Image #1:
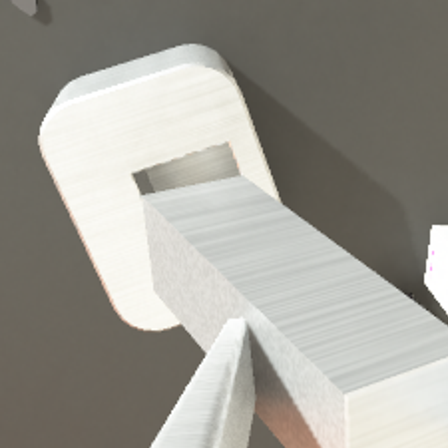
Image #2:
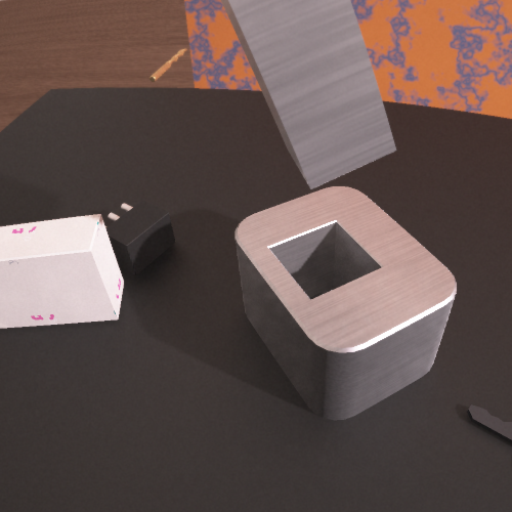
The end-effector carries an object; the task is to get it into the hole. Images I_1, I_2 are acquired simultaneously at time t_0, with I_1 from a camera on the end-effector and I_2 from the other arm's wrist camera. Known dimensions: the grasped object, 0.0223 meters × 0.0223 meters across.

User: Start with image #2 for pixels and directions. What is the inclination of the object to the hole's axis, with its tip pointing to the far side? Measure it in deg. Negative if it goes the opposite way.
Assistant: 1
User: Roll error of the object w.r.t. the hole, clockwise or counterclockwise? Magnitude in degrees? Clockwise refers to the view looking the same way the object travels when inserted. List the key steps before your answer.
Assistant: Across its tip, its midline runs from [300, 168] to [377, 133]
Matched to the hole, that would run from [304, 172] to [372, 130]
So it's rolled about 14° clockwise
Answer: 14° clockwise
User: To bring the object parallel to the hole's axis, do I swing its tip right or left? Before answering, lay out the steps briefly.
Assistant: Tip at [339, 150]
30 mm back along its center line: [298, 43]
If it were straight, that would be at [343, 36]
The difference has a component of 44.4 px left
At about 4.55 px/mm, that's 44.4 / 4.55 = 9.8 mm
Its tail end leans asin(9.8 / 30) = 19° that way, so its tip points right
Answer: Left
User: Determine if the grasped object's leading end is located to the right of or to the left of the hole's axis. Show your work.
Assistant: Tip at [339, 150], hole at [324, 256]
Gap along the axis ≈ 41.1 mm
Pushed straight in, it lands at [333, 267]
Its miss has a component of 9.5 px right
Scale that way ≈ 3.27 px/mm
Offset = 9.5 / 3.27 = 2.9 mm
Answer: Right
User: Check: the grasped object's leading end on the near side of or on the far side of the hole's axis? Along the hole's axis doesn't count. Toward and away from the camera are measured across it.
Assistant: Near side
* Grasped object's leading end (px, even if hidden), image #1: [198, 232]
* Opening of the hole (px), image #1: [198, 202]
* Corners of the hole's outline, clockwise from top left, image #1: [131, 174], [228, 142], [261, 229], [169, 261]
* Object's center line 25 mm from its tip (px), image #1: [244, 276]
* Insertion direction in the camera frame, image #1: [-0.29, -0.32, 0.90]
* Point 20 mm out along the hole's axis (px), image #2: [326, 205]
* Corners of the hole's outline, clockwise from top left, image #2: [269, 247], [336, 220], [381, 266], [310, 298]
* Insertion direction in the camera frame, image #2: [0.01, 0.72, 0.70]
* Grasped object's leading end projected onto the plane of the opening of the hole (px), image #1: [191, 182]
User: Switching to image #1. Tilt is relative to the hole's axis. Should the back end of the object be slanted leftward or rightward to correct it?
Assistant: It should be slanted leftward.
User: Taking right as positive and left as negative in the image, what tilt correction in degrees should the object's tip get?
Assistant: 18°
